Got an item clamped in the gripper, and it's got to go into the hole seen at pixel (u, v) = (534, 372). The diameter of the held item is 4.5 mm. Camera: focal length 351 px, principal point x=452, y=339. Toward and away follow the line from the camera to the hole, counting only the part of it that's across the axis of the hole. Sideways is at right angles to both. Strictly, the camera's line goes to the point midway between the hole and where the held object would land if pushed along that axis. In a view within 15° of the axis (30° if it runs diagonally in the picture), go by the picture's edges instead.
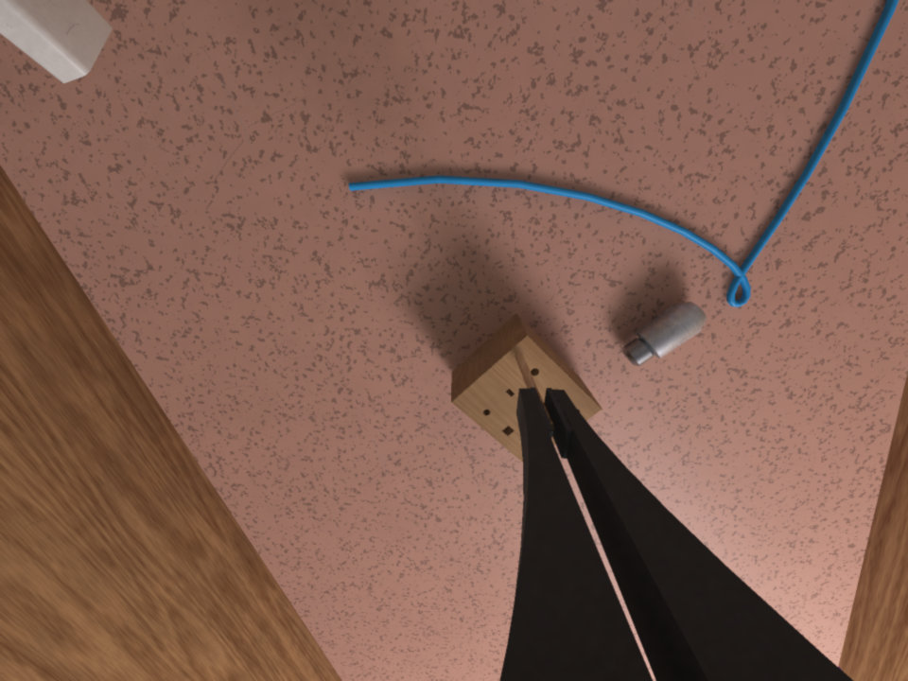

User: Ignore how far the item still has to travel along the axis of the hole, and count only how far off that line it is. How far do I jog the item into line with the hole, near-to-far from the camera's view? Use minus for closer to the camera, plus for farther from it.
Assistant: +12.9 mm

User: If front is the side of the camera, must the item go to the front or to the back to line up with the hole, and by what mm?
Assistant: To the back, 12.9 mm.

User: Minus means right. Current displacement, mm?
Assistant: 4.5 mm

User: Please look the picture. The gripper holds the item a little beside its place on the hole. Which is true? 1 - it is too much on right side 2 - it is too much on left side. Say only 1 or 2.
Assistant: 2
